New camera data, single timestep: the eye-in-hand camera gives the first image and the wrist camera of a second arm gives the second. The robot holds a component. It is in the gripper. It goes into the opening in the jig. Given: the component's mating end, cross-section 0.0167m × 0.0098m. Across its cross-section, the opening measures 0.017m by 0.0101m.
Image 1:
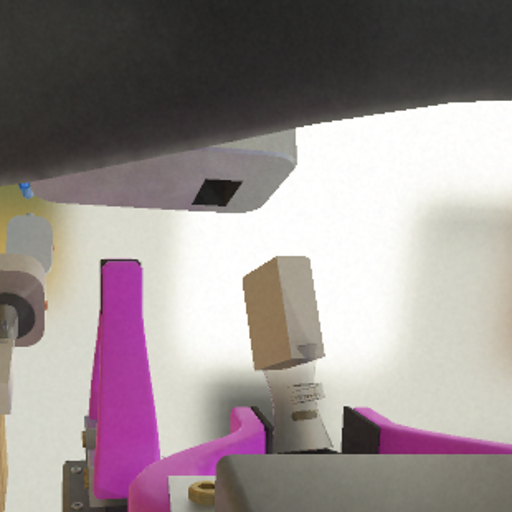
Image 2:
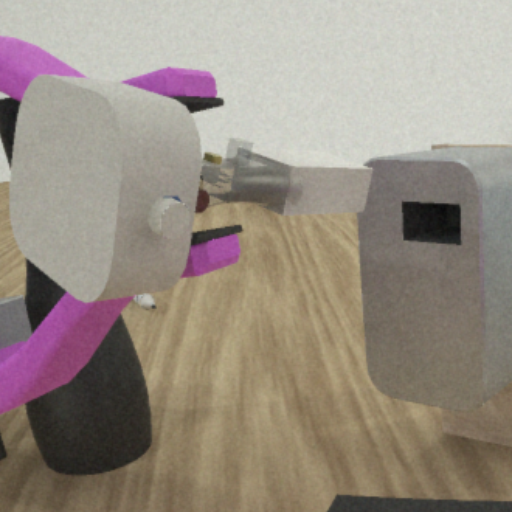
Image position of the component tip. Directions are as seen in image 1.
[274, 266]
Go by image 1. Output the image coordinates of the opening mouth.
[216, 193]
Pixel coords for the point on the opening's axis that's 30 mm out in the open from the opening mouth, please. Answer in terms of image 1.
[217, 301]
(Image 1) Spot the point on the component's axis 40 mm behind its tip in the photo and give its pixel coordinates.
[297, 422]
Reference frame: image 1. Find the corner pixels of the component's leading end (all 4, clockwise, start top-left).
[242, 276], [276, 255], [307, 256], [272, 276]
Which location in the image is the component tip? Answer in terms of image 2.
[342, 180]
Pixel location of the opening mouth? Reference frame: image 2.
[430, 222]
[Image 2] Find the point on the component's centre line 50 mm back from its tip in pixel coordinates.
[158, 180]
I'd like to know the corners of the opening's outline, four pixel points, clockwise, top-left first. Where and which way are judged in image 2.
[401, 201], [460, 204], [461, 245], [403, 240]
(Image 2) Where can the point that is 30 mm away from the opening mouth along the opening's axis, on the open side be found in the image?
[357, 244]
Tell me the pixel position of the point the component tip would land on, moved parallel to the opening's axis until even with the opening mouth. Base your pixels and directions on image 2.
[398, 170]
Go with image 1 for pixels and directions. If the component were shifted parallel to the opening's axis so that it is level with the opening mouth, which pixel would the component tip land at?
[272, 181]
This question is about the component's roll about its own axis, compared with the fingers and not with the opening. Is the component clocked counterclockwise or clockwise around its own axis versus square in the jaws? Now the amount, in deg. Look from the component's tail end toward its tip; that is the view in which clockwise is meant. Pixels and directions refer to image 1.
Clockwise, 22°
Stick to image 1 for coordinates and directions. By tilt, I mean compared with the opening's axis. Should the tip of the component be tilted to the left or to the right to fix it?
The tip should be tilted to the right.
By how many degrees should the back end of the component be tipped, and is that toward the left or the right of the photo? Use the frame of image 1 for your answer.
7°, toward the left.
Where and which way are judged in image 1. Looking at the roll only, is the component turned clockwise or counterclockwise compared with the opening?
Clockwise
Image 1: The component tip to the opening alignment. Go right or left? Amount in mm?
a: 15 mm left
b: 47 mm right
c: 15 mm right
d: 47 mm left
a
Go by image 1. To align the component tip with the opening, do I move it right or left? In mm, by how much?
Left, 15 mm
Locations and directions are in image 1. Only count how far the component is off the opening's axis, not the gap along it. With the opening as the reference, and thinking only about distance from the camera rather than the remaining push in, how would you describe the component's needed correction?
Further from the camera
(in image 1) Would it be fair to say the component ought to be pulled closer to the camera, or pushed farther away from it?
pushed
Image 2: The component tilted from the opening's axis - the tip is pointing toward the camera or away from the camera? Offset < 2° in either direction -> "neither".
neither
